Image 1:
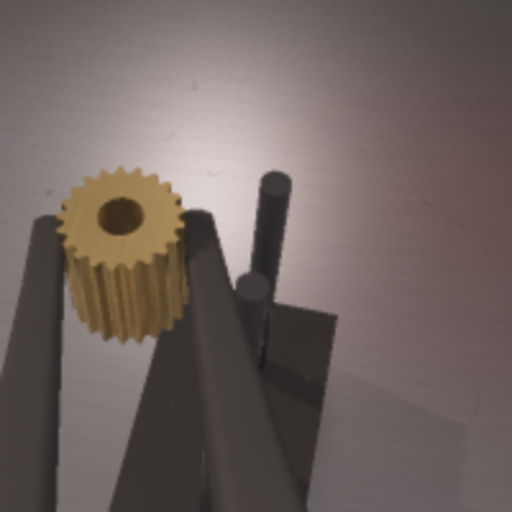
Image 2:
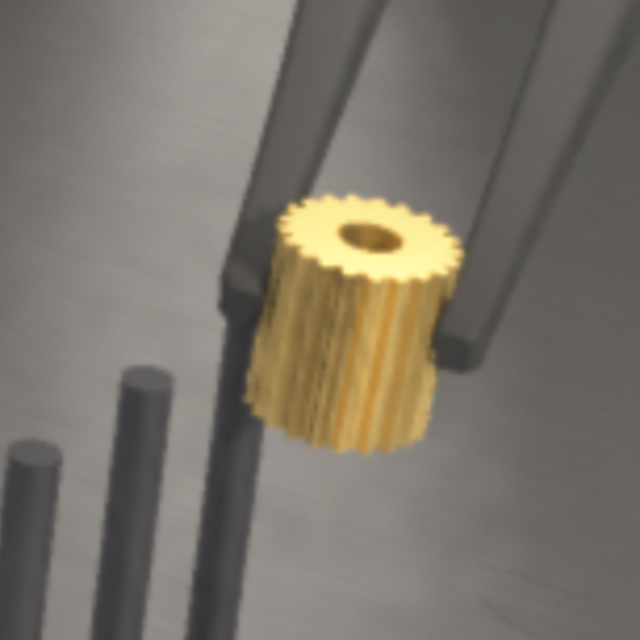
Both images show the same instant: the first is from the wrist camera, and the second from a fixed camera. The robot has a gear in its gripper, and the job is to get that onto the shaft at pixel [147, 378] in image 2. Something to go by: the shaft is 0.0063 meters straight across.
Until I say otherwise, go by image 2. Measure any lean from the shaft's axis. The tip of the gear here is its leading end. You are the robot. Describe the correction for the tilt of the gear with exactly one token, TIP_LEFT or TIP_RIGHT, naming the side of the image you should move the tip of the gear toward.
TIP_RIGHT
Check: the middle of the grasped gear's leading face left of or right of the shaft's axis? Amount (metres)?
0.022 m right
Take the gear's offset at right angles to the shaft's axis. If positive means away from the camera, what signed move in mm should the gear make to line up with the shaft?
+3 mm
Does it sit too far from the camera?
No.
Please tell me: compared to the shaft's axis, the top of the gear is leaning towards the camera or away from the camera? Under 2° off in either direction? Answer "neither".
neither
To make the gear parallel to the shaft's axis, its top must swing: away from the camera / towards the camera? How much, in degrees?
0°
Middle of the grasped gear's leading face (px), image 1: (130, 293)
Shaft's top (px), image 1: (252, 286)
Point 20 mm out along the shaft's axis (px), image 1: (261, 217)
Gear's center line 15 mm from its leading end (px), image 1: (124, 244)
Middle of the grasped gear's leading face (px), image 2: (335, 409)
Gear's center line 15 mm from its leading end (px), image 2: (358, 296)
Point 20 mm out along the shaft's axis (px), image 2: (166, 226)
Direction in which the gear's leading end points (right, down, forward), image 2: [-0.09, 0.90, 0.43]
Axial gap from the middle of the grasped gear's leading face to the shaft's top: 0.001 m
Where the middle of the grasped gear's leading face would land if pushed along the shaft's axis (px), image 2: (334, 414)
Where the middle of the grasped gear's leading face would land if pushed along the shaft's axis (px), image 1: (130, 296)
